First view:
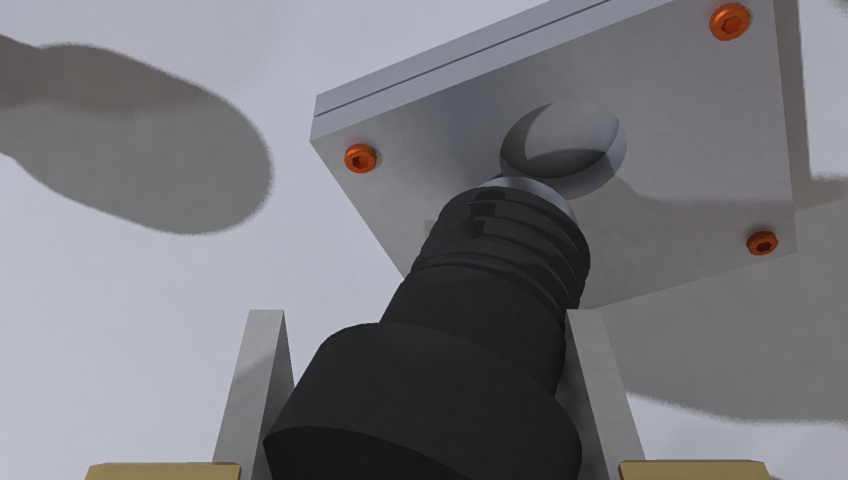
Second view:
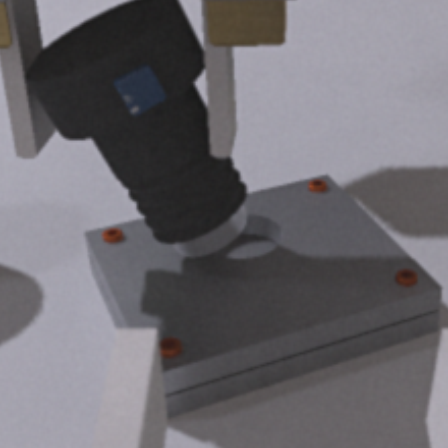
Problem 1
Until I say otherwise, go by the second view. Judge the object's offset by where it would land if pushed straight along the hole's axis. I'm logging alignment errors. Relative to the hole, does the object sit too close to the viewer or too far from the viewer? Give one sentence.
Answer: It sits too close to the viewer.
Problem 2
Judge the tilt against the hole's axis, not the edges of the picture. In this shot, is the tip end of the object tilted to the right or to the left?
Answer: It's tilted to the right.
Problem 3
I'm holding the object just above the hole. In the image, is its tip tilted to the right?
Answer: Yes
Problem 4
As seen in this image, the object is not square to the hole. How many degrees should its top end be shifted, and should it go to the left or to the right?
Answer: 22 degrees, to the right
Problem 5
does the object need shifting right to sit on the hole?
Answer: yes
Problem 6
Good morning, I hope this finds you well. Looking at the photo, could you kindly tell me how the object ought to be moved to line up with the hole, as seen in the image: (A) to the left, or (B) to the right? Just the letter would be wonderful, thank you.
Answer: B
